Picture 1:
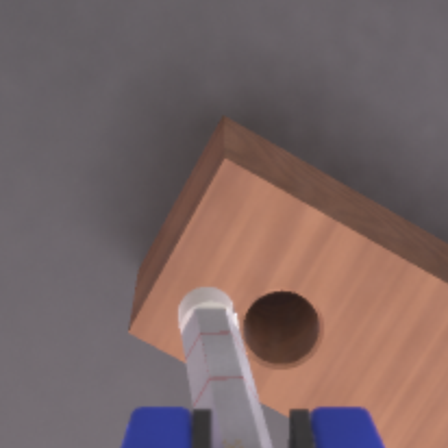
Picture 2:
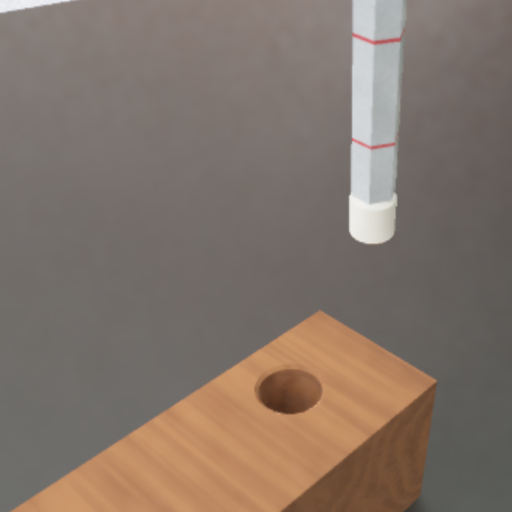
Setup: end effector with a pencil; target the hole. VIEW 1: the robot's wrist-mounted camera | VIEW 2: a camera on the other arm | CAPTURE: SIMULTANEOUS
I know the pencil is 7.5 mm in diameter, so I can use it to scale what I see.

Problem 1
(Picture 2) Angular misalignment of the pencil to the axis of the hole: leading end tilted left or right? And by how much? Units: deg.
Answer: Right, 1°

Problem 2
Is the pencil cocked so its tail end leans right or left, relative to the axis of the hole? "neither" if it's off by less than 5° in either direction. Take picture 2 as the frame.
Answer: neither

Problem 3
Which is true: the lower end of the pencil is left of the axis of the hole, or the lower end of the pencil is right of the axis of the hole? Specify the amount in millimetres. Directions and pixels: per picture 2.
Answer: Right, 14.1 mm

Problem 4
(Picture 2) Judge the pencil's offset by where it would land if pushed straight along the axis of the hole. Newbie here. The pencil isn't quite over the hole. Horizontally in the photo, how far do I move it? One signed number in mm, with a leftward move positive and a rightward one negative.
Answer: +14.1 mm

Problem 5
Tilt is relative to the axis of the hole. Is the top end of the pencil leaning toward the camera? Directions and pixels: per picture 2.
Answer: Yes

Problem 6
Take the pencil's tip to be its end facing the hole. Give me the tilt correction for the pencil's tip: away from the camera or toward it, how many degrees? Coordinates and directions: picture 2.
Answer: Toward the camera, 4°

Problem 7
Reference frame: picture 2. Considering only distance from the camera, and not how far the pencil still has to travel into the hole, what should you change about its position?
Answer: Move it closer to the camera

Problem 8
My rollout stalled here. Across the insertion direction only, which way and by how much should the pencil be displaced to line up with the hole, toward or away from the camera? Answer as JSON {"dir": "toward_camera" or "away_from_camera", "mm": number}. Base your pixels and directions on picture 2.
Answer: {"dir": "toward_camera", "mm": 8.5}
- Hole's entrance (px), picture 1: (281, 329)
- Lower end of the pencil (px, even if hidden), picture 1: (205, 311)
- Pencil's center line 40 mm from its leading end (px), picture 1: (231, 425)
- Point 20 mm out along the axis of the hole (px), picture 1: (287, 373)
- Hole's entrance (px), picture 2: (290, 388)
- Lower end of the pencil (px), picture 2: (372, 234)
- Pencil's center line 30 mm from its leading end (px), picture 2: (378, 61)
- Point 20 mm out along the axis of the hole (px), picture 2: (287, 303)
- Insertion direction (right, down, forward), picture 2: [-0.03, 0.74, 0.67]
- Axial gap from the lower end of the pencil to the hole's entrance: 28.3 mm
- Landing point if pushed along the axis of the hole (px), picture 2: (365, 358)
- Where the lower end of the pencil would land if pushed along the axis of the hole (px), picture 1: (206, 255)

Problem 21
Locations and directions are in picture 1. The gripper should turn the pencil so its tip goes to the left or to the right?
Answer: So the tip goes to the right.
